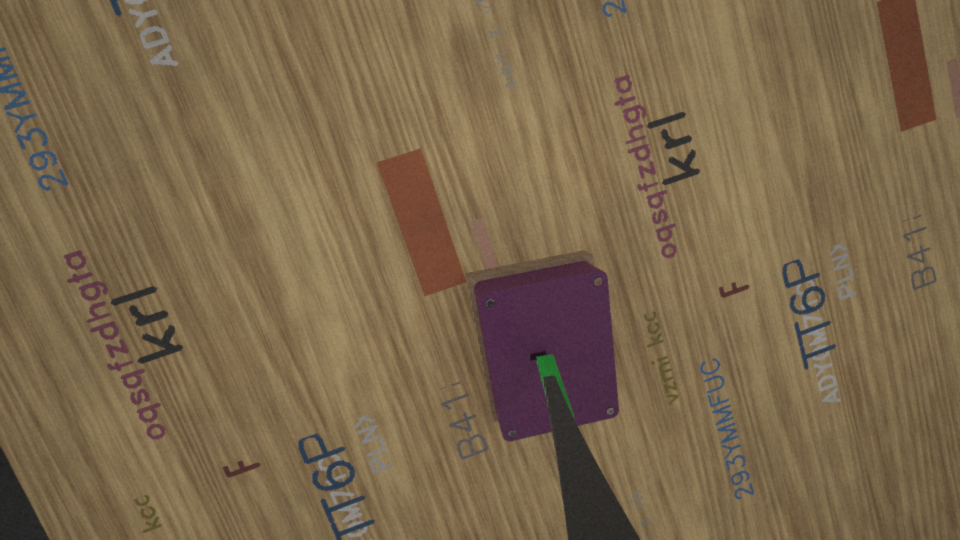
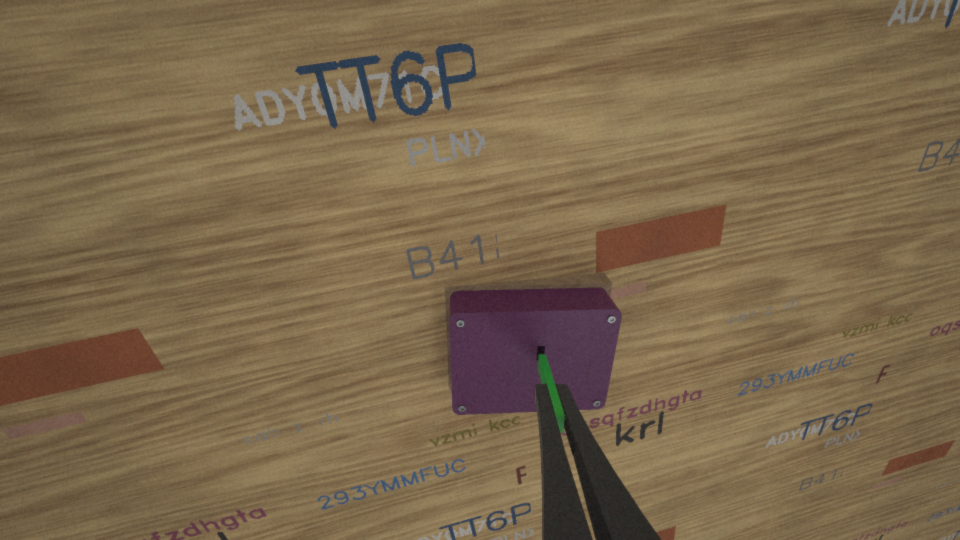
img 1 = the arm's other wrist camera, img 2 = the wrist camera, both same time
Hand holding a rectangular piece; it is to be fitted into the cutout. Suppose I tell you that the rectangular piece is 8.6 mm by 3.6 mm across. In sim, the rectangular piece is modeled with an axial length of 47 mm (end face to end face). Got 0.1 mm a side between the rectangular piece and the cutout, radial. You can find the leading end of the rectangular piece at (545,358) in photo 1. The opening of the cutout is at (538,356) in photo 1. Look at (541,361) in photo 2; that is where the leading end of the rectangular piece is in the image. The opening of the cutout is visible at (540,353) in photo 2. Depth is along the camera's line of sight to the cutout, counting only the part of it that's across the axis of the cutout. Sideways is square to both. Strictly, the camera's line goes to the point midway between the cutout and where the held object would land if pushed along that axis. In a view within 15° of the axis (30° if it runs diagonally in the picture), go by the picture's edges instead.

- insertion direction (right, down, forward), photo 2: [-0.06, -0.43, 0.90]
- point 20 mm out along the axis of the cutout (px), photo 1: (549,374)
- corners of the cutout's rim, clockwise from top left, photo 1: (529,354), (546,351), (547,357), (530,361)
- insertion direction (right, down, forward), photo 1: [-0.12, -0.23, 0.96]
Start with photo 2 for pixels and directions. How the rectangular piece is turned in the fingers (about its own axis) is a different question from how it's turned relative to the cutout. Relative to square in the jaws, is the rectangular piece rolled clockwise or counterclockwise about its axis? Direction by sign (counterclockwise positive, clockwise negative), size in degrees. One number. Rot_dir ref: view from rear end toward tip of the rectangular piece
0
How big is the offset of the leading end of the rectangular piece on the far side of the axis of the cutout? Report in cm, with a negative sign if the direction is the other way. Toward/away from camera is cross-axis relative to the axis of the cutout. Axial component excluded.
0.23
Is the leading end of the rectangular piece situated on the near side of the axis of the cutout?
no
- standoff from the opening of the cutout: 0.38 cm
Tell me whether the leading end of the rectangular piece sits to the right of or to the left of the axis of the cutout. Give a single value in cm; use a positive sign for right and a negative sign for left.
-0.09
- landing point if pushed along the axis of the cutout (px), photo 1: (542,355)
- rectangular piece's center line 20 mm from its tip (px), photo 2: (548,384)
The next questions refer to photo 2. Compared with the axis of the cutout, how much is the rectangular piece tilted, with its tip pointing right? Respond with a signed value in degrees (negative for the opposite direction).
1
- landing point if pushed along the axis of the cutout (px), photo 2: (540,357)
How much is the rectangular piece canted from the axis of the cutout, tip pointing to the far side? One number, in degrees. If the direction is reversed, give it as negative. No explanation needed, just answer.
8
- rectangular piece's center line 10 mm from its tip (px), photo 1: (548,369)
